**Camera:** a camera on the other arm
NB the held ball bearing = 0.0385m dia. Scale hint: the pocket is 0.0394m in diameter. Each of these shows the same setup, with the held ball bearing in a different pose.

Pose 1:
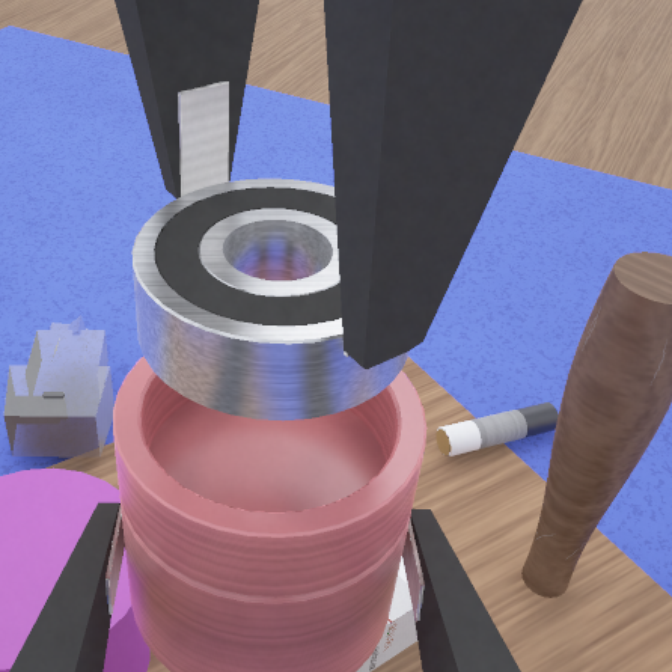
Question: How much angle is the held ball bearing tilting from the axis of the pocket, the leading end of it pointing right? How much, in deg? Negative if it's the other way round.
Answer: 0
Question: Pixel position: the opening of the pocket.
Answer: (269, 408)
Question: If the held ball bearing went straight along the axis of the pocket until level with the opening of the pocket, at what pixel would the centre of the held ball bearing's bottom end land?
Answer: (269, 408)

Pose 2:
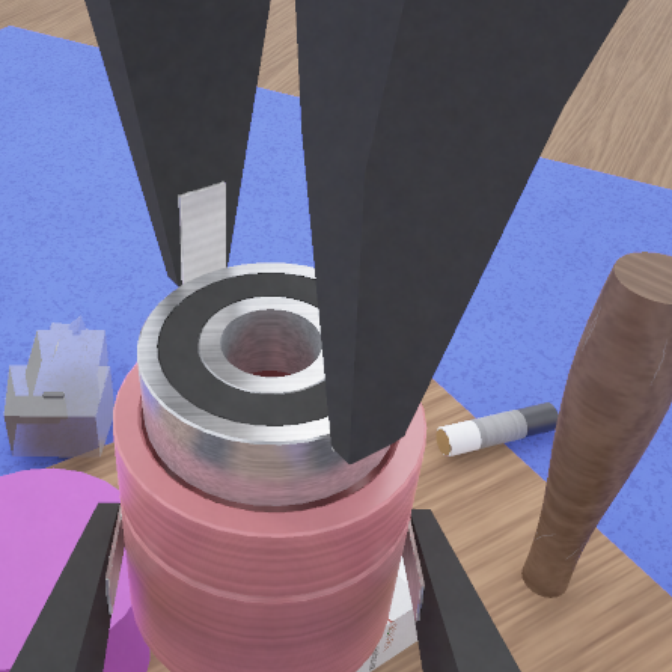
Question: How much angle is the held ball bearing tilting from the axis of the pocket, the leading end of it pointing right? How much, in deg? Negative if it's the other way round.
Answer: +1
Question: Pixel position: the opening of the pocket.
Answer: (269, 408)
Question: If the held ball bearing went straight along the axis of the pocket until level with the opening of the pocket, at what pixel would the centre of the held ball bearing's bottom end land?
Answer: (269, 408)

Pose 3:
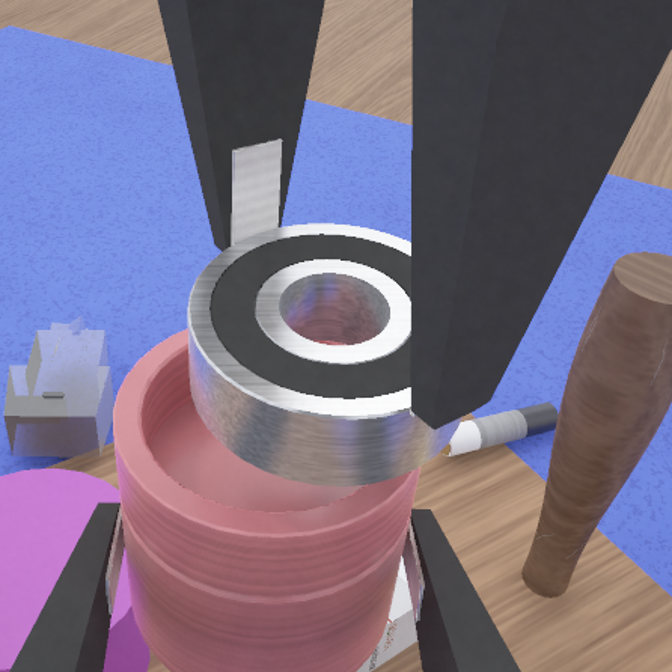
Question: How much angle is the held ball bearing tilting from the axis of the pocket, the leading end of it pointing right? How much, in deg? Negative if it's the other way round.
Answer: 0
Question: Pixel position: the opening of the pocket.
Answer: (269, 408)
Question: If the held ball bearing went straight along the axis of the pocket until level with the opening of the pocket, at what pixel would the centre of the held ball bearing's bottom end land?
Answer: (320, 433)

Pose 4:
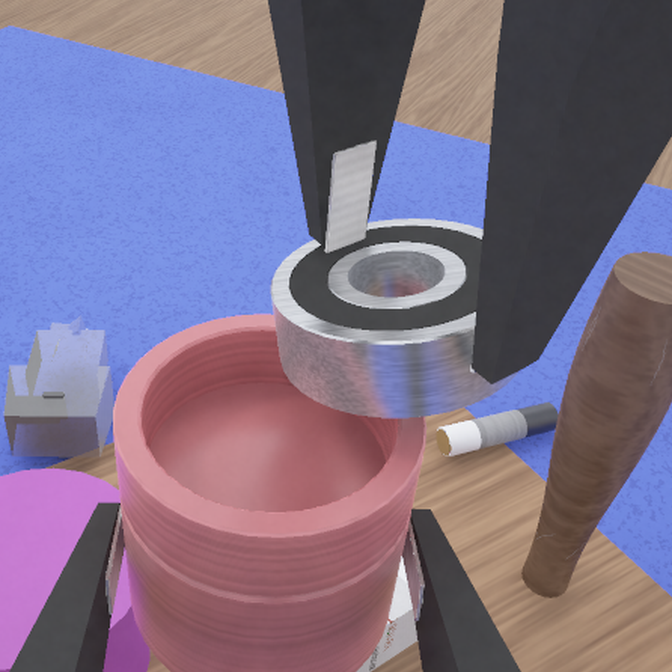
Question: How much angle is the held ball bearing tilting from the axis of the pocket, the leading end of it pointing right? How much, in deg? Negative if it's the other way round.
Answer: +10
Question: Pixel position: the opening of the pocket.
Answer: (269, 408)
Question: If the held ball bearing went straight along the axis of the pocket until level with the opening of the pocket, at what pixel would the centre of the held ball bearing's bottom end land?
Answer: (396, 367)

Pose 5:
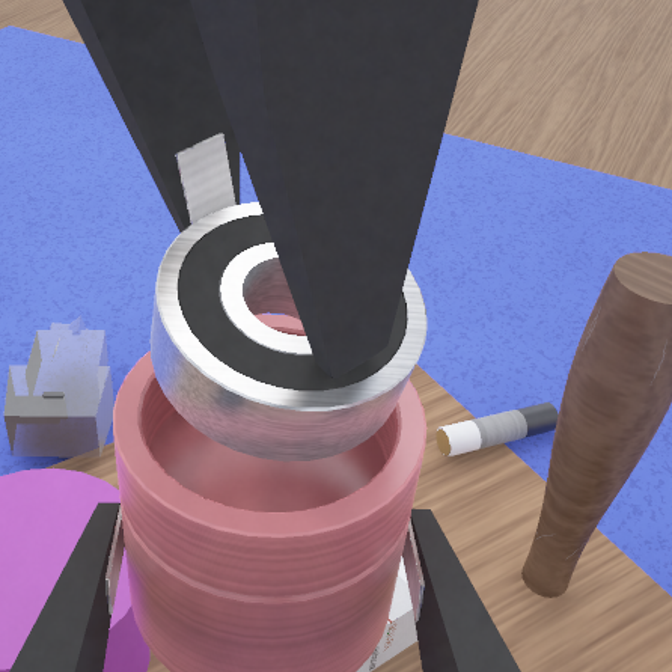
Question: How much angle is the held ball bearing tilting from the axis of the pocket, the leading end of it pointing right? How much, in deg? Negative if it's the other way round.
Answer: -8
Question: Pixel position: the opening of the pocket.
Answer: (269, 408)
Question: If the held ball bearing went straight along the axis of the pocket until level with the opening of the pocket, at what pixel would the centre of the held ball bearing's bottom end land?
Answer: (275, 390)

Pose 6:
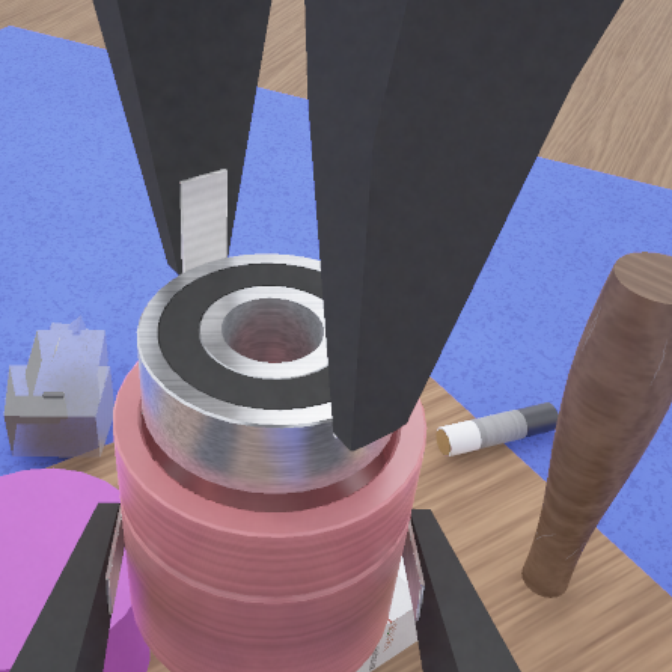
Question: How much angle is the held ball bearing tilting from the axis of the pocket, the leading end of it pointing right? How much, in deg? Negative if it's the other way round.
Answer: 0
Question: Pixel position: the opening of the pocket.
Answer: (269, 408)
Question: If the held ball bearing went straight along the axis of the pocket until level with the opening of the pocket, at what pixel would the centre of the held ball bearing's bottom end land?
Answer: (268, 409)

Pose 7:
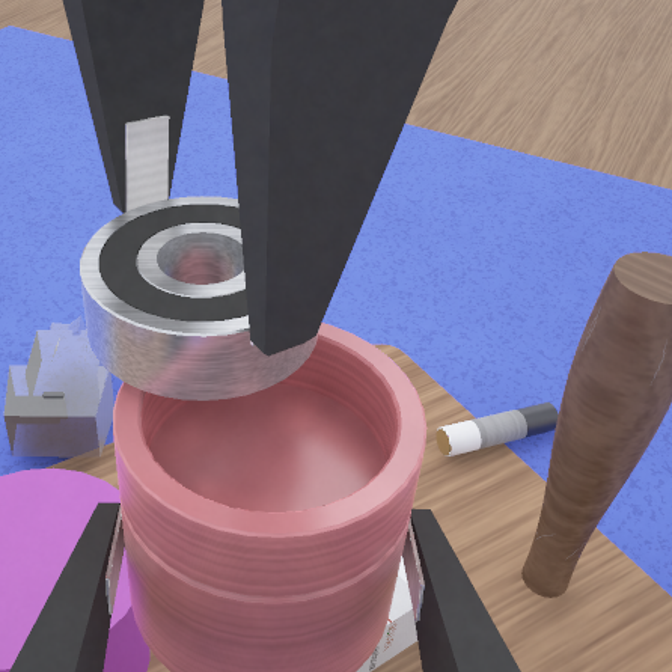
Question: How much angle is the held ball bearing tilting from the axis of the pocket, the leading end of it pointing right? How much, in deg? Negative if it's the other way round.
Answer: 0
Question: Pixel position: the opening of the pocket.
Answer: (269, 408)
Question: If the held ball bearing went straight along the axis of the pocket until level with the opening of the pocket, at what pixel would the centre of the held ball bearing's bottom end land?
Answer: (203, 335)

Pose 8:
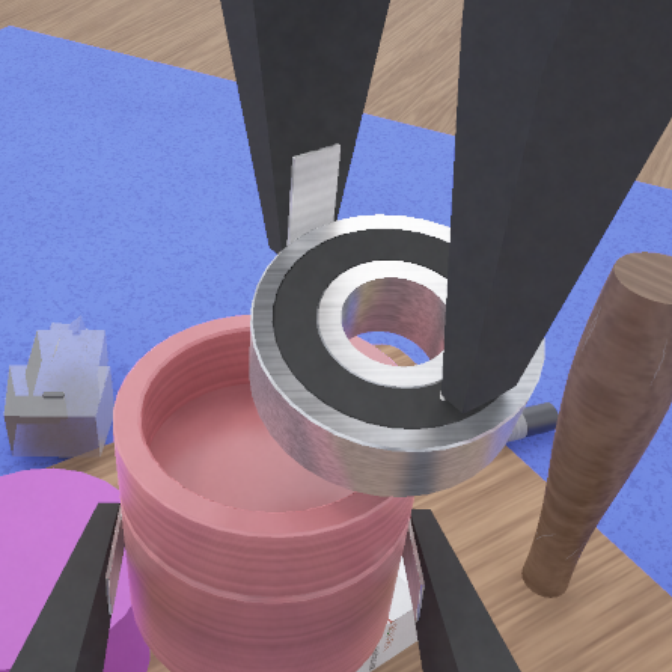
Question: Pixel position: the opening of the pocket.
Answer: (269, 408)
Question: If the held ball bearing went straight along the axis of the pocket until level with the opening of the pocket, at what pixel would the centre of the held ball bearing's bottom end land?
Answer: (375, 424)
